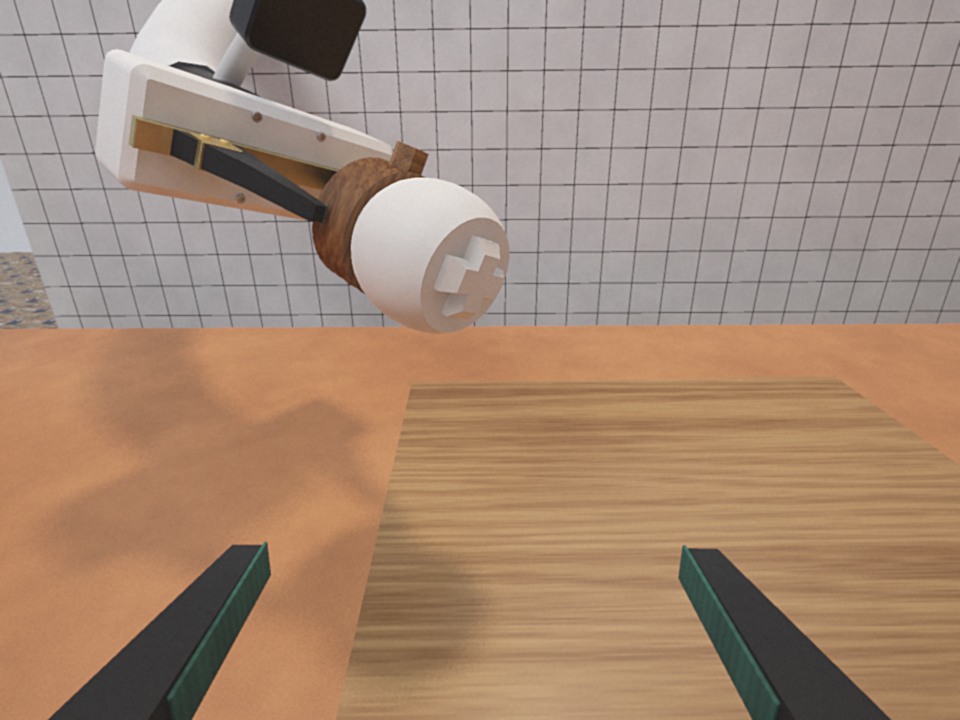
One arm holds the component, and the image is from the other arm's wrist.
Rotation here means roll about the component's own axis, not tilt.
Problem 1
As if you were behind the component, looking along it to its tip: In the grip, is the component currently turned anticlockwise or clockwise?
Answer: Anticlockwise
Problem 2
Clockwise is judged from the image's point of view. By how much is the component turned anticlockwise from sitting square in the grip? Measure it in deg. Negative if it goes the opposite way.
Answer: -5
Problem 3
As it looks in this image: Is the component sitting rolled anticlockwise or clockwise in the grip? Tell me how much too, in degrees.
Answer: Clockwise, 5°
